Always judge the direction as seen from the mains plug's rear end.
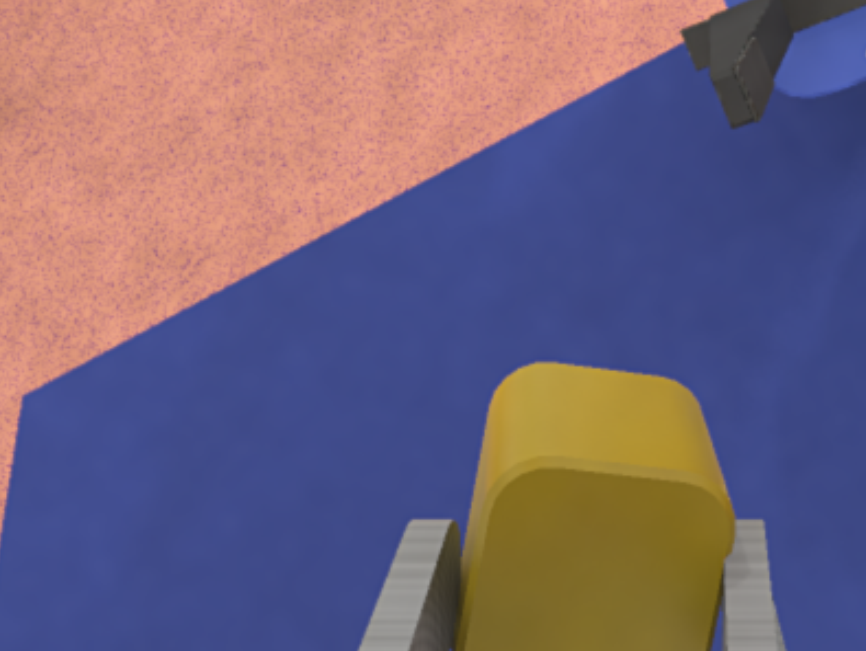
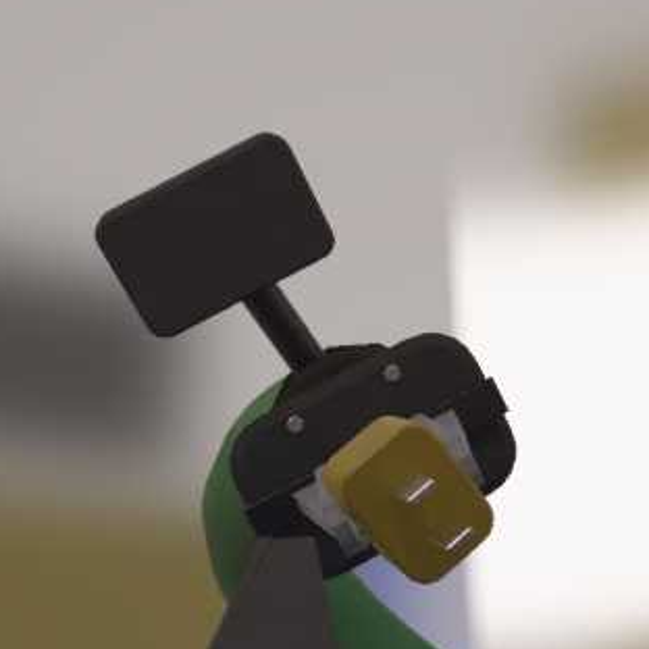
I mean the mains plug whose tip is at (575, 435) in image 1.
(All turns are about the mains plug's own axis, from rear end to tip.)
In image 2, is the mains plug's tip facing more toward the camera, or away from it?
Toward
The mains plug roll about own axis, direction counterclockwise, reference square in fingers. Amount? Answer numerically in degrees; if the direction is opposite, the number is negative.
-11
